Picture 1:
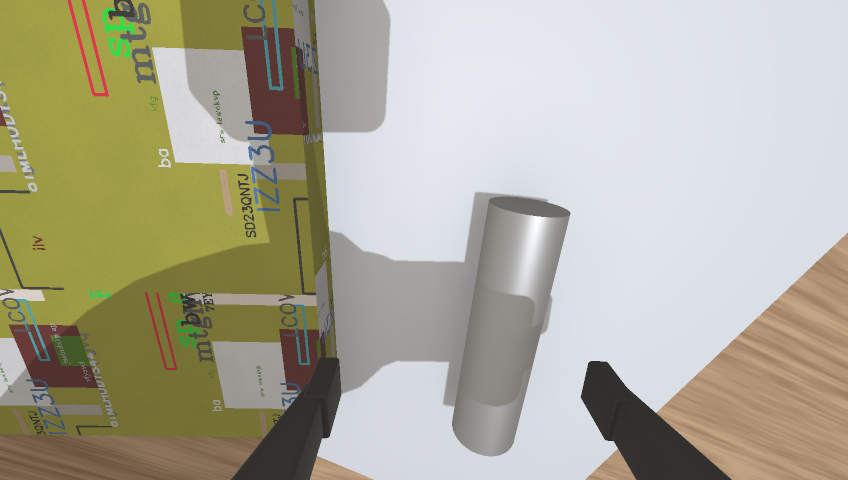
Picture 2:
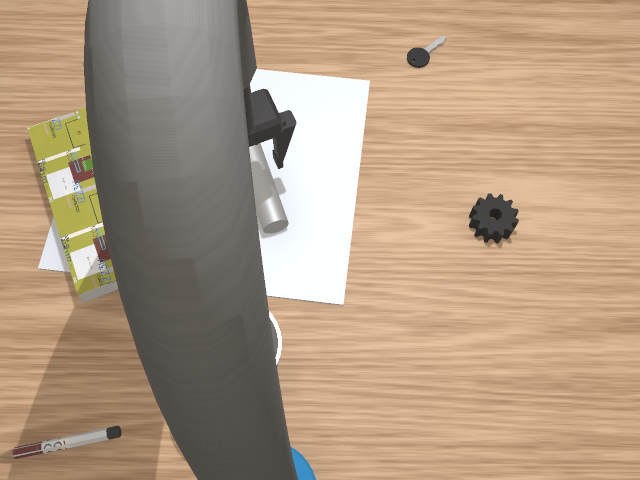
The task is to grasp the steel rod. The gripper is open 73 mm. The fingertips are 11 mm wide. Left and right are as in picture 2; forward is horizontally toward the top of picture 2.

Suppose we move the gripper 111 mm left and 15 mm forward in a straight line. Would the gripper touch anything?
No.
